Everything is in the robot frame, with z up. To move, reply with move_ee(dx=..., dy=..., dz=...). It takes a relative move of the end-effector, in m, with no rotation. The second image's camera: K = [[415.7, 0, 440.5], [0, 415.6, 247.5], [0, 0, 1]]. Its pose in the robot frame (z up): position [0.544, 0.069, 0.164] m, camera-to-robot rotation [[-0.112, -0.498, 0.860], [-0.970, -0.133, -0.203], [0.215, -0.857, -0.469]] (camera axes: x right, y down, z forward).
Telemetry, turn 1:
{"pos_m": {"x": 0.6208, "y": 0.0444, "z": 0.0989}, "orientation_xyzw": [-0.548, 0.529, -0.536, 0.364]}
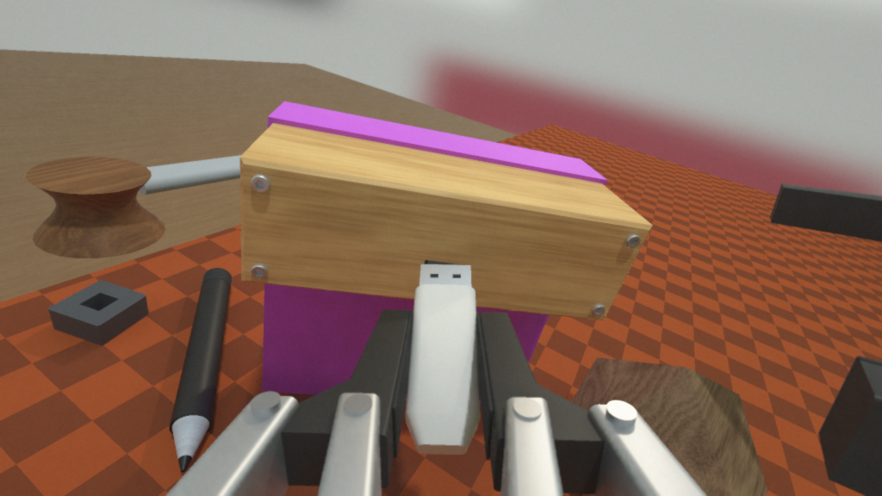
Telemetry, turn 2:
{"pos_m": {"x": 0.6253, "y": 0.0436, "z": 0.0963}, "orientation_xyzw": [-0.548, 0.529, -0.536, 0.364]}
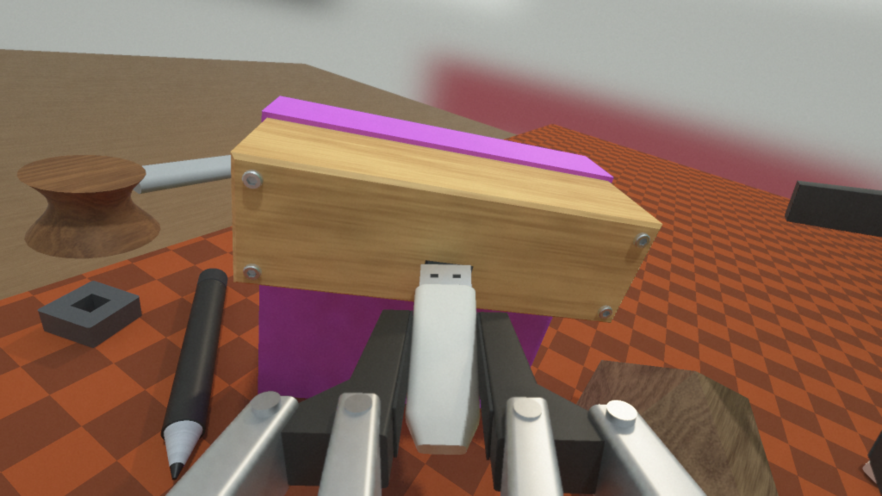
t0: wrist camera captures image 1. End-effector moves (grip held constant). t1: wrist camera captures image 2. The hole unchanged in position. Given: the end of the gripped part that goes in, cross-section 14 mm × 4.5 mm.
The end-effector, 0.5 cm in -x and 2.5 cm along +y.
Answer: move_ee(dx=-0.0050, dy=0.0250, dz=0.0000)
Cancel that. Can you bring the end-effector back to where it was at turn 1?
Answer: move_ee(dx=-0.0045, dy=0.0008, dz=0.0026)
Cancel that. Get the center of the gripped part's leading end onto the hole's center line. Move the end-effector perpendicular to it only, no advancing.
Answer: move_ee(dx=0.0000, dy=-0.0014, dz=-0.0020)
